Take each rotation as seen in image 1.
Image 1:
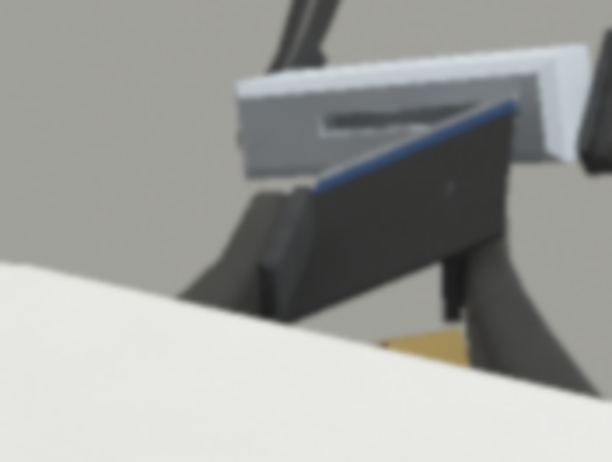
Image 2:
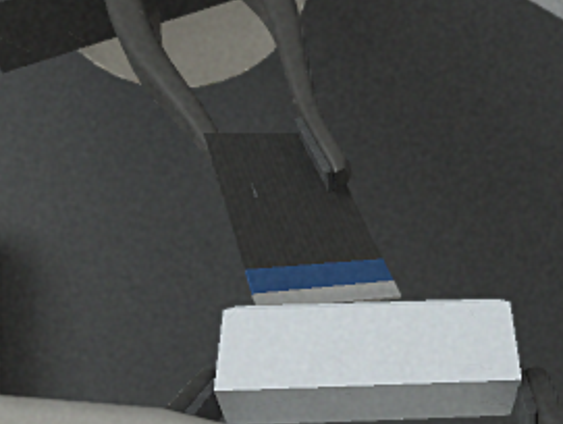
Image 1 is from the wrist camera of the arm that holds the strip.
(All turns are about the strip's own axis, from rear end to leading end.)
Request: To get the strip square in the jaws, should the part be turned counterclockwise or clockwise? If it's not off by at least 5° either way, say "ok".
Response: clockwise
